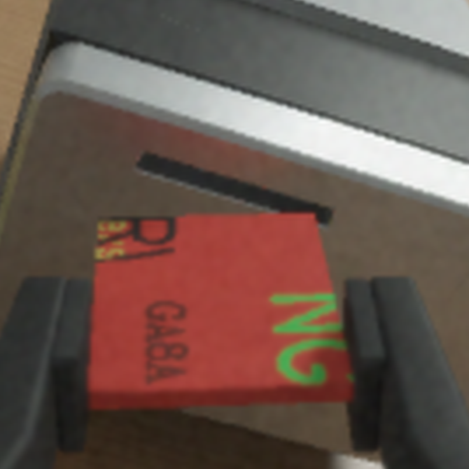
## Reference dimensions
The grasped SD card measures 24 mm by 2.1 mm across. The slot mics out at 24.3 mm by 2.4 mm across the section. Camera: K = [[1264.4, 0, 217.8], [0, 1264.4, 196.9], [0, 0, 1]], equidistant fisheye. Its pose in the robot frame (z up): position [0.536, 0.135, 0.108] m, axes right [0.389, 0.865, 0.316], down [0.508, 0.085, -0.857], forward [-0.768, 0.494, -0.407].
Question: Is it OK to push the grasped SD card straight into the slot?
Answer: No. Tilt the grasped SD card's back end 3 degrees left and 3 degrees to the near side, pivoting on its leading end. Turn it 18 degrees clockwise, as seen from its back end. Shift the grasped SD card 3.4 mm right and 1.2 mm to the far side. Then push it straight in.
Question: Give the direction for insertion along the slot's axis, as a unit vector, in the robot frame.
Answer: [-0.91, 0.41, 0.00]
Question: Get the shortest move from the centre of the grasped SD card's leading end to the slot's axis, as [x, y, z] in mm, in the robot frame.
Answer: [1.5, 3.3, 0.0]
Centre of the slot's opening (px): (236, 190)
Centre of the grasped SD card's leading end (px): (206, 222)
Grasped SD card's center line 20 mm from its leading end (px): (215, 323)
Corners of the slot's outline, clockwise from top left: (142, 152), (334, 210), (327, 227), (136, 169)
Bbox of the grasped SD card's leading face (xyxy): [99, 212, 313, 233]
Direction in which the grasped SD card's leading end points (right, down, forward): [-0.05, -0.48, 0.88]
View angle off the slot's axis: 25 degrees
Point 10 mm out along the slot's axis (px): (237, 228)
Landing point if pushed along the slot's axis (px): (207, 181)
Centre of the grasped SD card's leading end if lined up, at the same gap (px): (237, 232)
